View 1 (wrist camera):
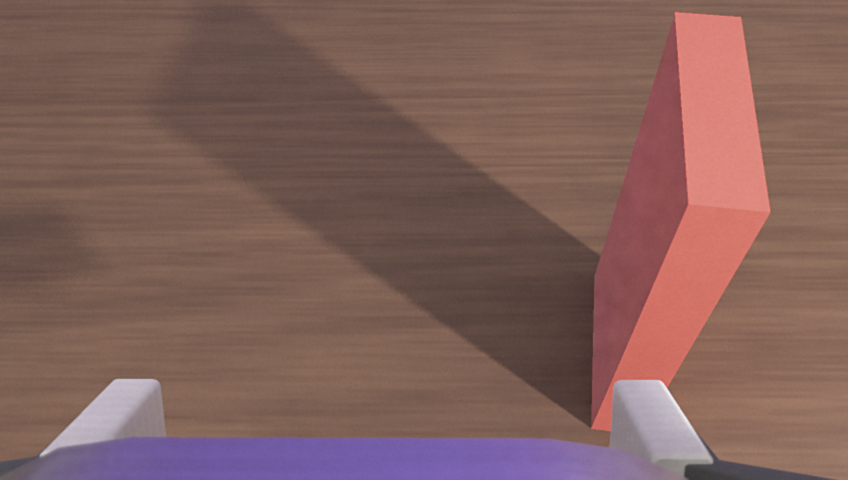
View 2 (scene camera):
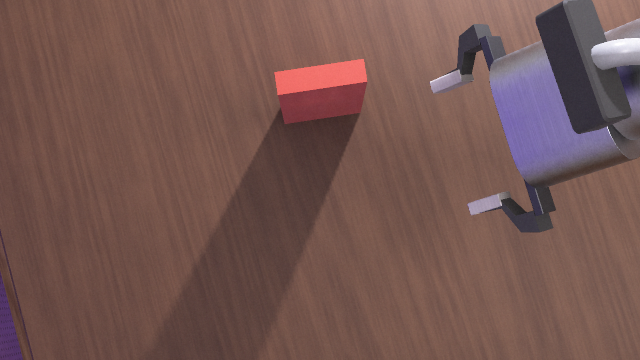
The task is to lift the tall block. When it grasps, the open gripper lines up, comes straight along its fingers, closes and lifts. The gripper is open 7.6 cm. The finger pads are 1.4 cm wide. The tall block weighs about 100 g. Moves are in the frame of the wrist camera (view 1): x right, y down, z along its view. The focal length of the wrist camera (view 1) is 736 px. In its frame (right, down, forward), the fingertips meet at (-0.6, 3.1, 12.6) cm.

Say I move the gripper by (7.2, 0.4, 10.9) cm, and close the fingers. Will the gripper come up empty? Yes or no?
No

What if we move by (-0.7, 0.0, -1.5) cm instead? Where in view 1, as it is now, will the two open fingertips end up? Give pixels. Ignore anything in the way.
(83, 446) and (585, 448)

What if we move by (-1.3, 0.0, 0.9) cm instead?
(110, 410) and (525, 412)

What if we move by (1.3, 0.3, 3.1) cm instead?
(276, 402) and (634, 403)
